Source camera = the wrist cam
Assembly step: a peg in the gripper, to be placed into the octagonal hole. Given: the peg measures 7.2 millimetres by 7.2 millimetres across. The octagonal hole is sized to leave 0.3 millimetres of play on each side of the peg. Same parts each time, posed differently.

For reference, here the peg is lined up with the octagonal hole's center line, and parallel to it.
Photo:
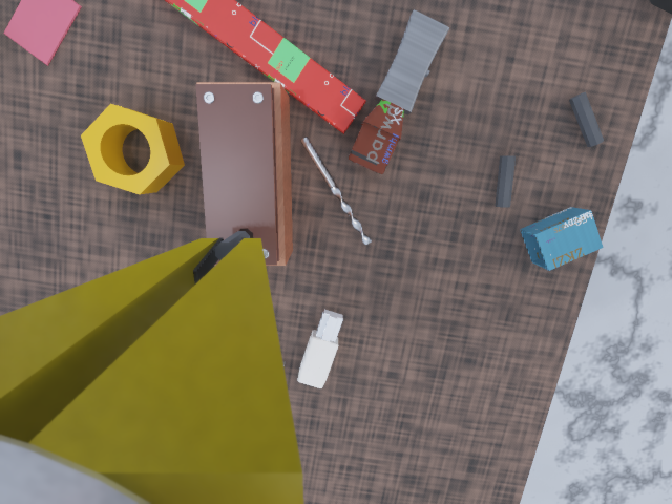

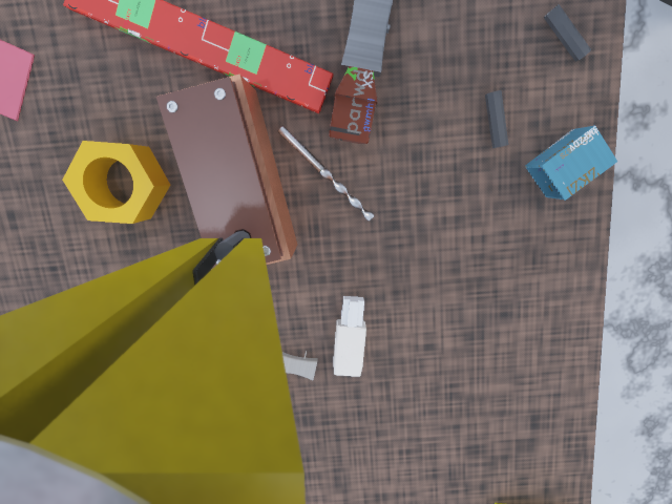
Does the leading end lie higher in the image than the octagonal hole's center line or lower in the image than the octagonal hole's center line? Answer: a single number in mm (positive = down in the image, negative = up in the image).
0.2
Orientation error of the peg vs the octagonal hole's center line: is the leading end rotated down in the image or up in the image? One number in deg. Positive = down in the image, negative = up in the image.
0
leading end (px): (241, 239)
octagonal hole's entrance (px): (242, 238)
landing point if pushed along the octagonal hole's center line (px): (242, 239)
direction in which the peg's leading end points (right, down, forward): [0.00, -0.21, 0.98]

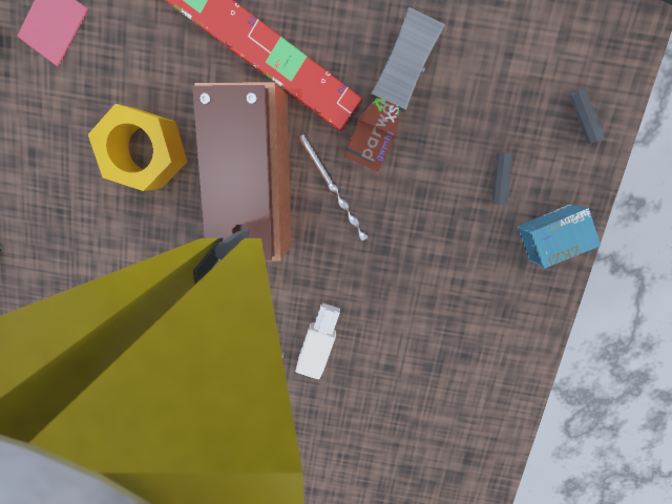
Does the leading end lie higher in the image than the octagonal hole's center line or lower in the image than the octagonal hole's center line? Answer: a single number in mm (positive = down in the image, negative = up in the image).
0.4
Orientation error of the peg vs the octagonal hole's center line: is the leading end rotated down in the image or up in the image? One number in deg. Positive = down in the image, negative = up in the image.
1
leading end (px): (241, 239)
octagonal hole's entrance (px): (240, 233)
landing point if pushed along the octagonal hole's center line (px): (249, 234)
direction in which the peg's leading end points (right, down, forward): [0.00, -0.21, 0.98]

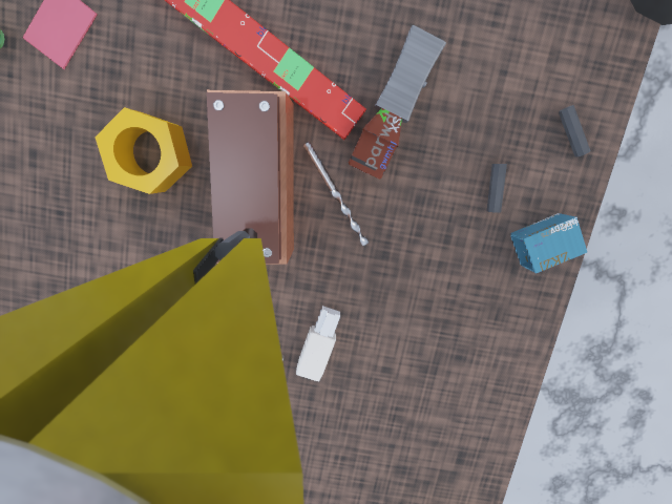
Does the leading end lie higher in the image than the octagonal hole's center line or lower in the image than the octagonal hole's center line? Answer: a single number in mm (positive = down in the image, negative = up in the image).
-1.7
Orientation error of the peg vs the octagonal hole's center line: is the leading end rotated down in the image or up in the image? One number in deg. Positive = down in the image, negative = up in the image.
0
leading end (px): (241, 239)
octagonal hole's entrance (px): (249, 236)
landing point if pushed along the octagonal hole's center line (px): (249, 233)
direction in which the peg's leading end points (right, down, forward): [0.00, -0.21, 0.98]

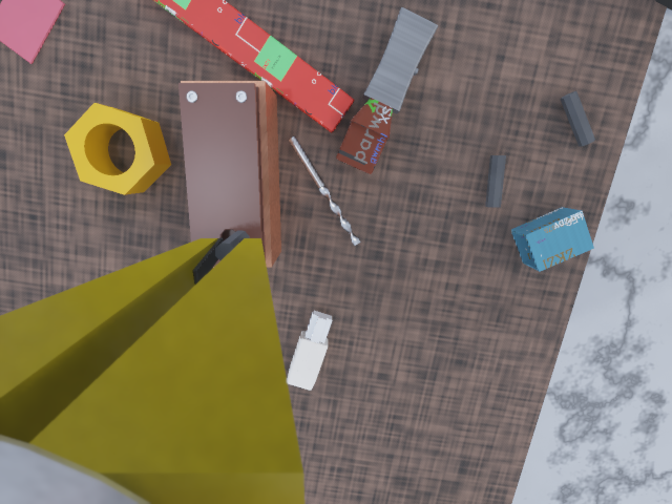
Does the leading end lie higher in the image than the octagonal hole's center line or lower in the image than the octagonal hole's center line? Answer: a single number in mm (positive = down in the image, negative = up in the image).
-0.4
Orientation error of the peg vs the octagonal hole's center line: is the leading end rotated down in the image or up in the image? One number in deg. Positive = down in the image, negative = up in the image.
-1
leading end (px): (240, 238)
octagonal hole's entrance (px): (229, 238)
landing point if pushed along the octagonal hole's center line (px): (242, 237)
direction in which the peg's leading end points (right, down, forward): [-0.02, -0.23, 0.97]

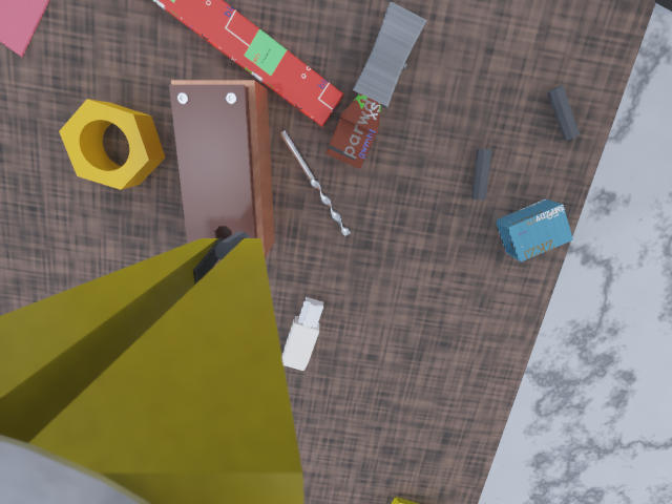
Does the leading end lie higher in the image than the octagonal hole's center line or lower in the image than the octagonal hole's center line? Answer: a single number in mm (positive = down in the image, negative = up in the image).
-0.5
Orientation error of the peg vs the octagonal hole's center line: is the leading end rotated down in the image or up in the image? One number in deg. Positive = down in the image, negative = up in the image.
6
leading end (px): (241, 239)
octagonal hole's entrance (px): (223, 234)
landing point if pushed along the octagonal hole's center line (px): (247, 233)
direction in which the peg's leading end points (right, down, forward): [-0.01, -0.19, 0.98]

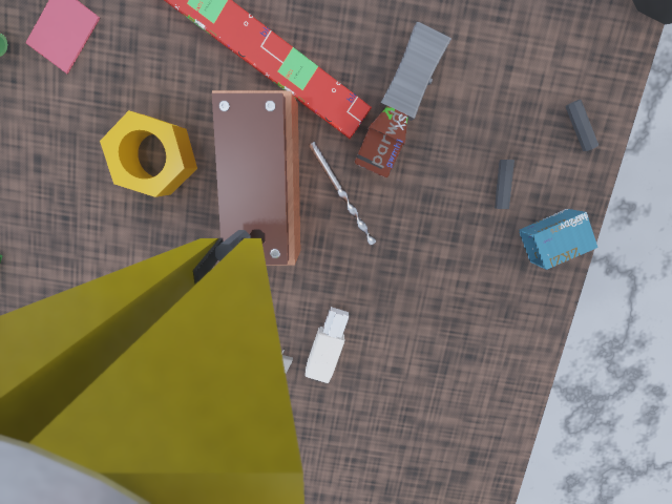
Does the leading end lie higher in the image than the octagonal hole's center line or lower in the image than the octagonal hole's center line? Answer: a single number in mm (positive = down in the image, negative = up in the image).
-2.4
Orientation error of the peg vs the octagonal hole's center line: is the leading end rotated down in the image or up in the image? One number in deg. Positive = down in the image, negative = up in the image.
-2
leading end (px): (241, 238)
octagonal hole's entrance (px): (256, 237)
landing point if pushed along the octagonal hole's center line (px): (249, 232)
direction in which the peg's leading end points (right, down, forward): [0.00, -0.24, 0.97]
